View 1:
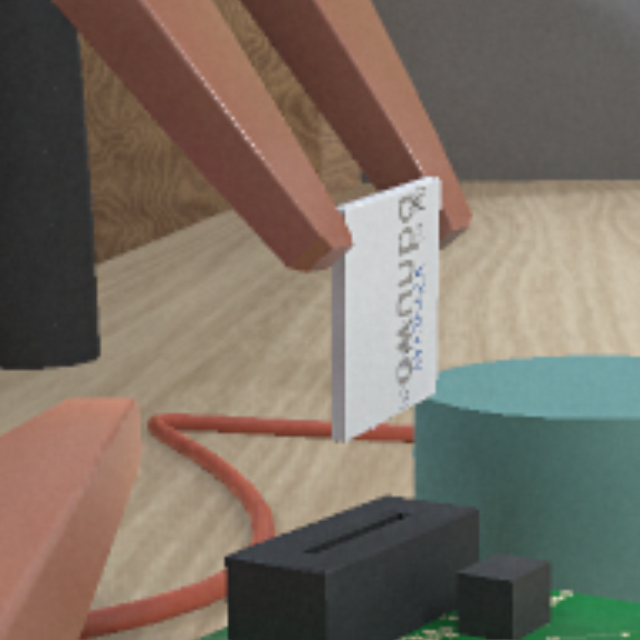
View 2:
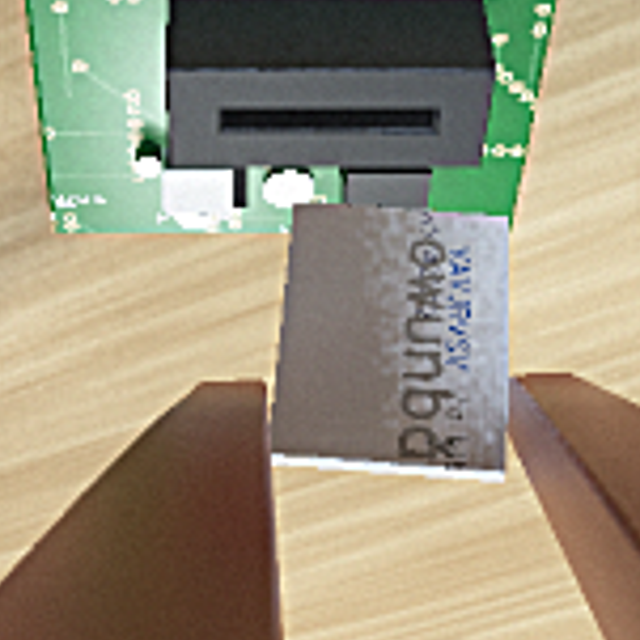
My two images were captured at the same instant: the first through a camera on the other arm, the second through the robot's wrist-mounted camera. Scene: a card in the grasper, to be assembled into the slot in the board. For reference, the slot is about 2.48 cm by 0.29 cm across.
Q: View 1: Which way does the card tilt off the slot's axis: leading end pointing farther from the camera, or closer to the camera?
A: Farther

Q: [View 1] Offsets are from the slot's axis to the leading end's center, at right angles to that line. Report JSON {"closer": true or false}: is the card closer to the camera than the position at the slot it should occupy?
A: {"closer": false}

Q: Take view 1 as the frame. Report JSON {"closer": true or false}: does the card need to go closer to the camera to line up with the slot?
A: {"closer": true}

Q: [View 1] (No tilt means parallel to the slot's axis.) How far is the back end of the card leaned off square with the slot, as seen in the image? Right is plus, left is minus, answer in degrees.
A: 2°
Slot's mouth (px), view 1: [357, 529]
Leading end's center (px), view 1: [385, 416]
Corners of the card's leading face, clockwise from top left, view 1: [331, 440], [423, 391], [436, 394], [344, 443]
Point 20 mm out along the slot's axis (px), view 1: [354, 387]
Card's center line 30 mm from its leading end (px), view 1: [388, 206]
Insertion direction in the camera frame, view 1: [0.02, 0.99, 0.16]
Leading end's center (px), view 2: [401, 212]
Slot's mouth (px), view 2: [328, 121]
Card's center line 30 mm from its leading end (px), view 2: [387, 451]
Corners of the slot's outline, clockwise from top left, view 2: [223, 112], [434, 112], [432, 130], [223, 130]
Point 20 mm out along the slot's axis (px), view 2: [338, 247]
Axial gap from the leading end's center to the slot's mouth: 15 mm
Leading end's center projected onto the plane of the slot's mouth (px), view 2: [391, 122]
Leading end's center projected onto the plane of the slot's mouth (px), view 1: [387, 518]

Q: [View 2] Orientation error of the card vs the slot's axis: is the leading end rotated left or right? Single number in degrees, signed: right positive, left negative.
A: 7

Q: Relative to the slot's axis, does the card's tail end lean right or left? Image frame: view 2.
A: Left
